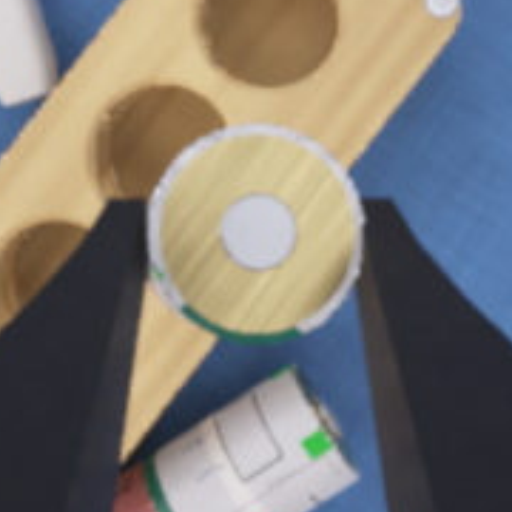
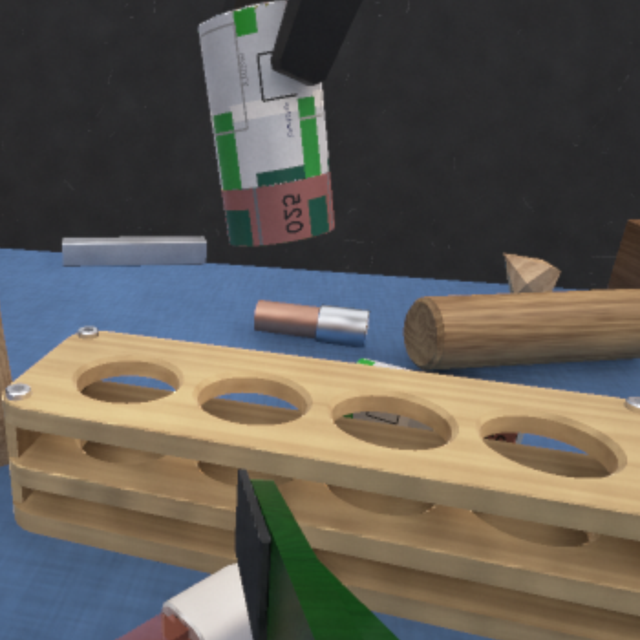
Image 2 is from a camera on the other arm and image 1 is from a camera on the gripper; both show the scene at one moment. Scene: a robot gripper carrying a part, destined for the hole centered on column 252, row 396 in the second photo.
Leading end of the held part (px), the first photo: (220, 243)
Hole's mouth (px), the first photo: (162, 154)
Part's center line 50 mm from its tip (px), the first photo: (258, 232)
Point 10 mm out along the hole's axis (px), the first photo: (156, 157)
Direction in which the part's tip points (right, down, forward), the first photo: [-0.11, 0.19, 0.98]
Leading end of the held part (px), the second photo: (281, 235)
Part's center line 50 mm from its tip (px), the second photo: (255, 14)
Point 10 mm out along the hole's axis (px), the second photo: (254, 359)
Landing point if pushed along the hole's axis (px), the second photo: (270, 367)
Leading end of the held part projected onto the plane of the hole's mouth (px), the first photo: (233, 220)
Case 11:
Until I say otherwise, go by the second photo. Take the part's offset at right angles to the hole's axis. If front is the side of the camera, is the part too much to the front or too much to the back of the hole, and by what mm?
Too much to the back, 17.8 mm.
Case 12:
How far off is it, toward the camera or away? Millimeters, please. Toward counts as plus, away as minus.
-17.8 mm
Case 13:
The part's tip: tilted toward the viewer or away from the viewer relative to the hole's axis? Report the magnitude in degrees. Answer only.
Toward, 4°
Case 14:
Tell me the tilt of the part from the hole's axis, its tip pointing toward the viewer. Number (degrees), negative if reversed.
4
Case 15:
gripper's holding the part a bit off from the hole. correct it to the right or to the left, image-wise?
to the left
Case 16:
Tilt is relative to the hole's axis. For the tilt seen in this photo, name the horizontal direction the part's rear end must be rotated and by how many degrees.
Right, 11°
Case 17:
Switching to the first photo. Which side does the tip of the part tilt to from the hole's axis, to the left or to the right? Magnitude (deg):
Left, 9°
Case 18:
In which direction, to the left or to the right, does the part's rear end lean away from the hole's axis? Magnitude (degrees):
Right, 9°
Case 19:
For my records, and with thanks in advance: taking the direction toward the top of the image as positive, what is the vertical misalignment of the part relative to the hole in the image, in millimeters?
-12.3 mm
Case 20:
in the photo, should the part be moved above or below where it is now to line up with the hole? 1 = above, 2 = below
1
